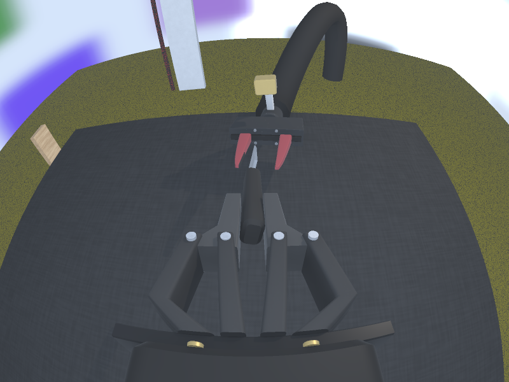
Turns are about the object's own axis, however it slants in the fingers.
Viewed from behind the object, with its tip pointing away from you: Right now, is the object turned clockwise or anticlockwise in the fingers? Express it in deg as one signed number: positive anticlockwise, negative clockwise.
-13.4
